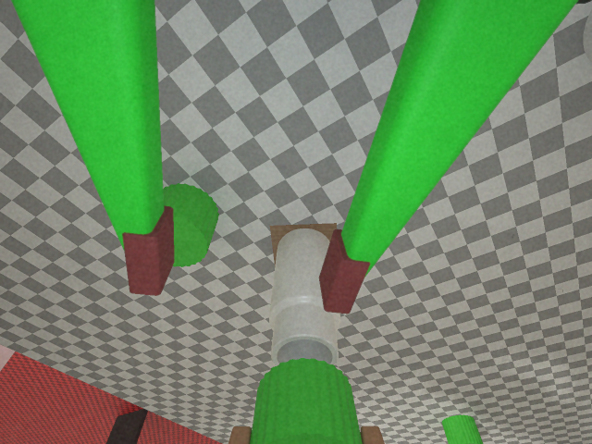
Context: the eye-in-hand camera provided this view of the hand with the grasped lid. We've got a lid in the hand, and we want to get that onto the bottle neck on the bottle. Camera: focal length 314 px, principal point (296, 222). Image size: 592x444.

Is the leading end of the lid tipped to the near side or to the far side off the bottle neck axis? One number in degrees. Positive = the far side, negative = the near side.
+11
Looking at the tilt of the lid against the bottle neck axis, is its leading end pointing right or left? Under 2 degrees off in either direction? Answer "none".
none
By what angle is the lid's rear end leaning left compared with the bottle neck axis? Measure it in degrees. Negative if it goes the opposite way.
-1
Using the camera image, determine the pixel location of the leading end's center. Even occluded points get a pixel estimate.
(304, 394)
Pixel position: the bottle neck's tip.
(304, 357)
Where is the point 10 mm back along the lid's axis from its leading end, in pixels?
(305, 419)
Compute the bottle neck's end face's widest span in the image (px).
65
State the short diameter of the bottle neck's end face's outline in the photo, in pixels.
40
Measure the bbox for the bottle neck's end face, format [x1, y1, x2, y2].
[272, 336, 337, 376]
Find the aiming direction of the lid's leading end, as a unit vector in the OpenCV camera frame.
[0.00, -0.36, 0.93]
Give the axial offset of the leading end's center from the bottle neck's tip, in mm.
15.9
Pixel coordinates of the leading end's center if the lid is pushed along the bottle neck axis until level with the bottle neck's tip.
(304, 357)
